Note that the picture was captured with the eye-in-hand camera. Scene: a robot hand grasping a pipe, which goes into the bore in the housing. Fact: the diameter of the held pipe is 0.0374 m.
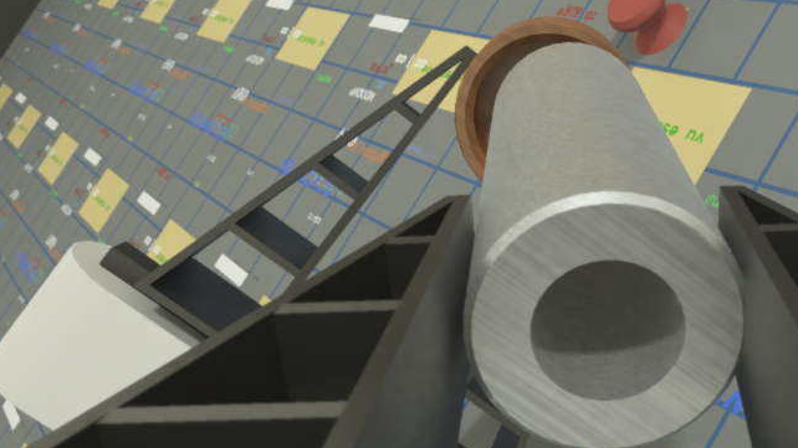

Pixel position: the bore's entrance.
[548, 119]

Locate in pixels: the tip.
[570, 120]

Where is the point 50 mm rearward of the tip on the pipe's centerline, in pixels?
[580, 179]

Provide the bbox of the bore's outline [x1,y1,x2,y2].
[472, 41, 624, 193]

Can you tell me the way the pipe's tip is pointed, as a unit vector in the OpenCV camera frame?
[-0.05, -0.37, 0.93]

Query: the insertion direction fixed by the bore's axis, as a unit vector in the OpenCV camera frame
[-0.01, -0.31, 0.95]

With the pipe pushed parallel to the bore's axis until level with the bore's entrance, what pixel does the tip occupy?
[569, 115]

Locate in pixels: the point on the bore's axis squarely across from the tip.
[548, 124]

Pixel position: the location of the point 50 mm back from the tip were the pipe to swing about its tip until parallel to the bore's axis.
[572, 162]

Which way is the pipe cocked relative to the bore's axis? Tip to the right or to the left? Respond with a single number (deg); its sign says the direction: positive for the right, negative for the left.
-2

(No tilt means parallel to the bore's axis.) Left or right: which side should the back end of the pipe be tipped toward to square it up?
Left

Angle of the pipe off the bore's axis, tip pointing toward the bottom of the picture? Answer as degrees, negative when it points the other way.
-4

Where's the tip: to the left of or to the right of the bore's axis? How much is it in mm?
Right, 5.2 mm

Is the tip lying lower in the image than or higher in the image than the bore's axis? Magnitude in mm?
Higher, 1.0 mm

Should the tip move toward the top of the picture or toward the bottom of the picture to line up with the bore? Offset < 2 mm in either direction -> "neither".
neither
